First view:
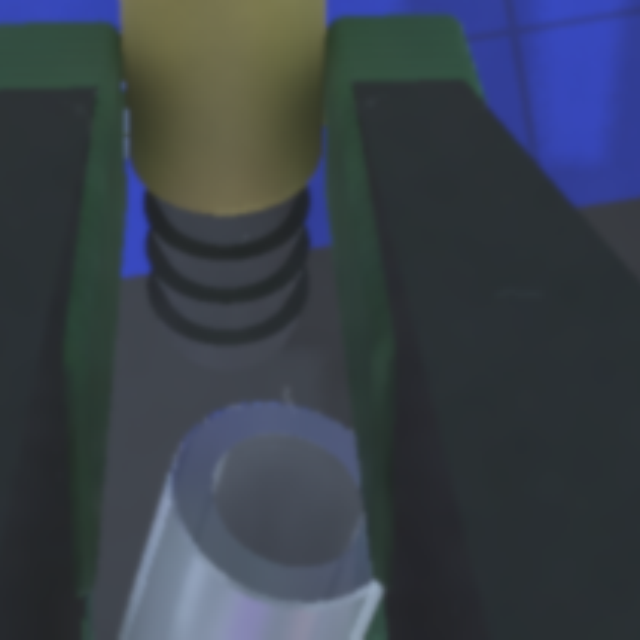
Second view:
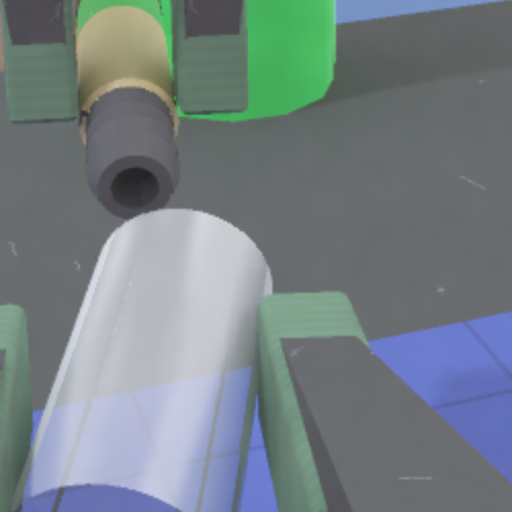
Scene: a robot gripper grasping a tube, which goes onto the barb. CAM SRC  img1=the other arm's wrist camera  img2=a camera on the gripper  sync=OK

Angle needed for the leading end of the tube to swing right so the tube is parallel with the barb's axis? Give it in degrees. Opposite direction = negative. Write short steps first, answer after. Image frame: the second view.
Leading end at [184, 281]
20 mm back along its center line: [144, 442]
If it were straight, that would be at [207, 439]
The difference has a component of 62.9 px left
At about 13.72 px/mm, that's 62.9 / 13.72 = 4.6 mm
Its back end leans asin(4.6 / 20) = 13° that way, so its leading end points right
Final answer: -13

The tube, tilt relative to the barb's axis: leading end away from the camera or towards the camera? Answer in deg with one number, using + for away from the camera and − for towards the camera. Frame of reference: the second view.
0

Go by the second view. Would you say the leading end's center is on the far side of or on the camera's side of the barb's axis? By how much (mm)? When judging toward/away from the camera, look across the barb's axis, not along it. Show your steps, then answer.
The second view: leading end at [184, 281], barb at [135, 188]
The first view: leading end at [288, 497], barb at [229, 321]
Let g be the gap along the axis, d the offset away from the second view's camera, and s the offset to the right in the second view
s ≈ 3.5 mm
In the second view it looks 8.5 mm out along the axis: 0.51 g + 0.86 d - 0.02 s = 8.5
In the first view it looks 10.9 mm out along the axis: 0.68 g - 0.73 d + 0.05 s = 10.9
Solving: g = 16.2 mm, d = 0.4 mm
Final answer: Far side, 0.4 mm
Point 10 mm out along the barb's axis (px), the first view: [231, 436]
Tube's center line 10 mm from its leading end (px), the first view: [253, 593]
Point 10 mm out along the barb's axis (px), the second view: [140, 244]
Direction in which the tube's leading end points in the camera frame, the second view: [0.17, -0.50, 0.85]
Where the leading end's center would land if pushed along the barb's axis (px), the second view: [171, 187]
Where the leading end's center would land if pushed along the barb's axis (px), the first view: [289, 318]

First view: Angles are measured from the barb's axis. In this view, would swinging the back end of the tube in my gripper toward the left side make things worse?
Yes

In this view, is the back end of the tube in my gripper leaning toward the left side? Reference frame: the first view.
Yes

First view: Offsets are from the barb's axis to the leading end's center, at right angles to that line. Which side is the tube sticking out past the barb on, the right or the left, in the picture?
right
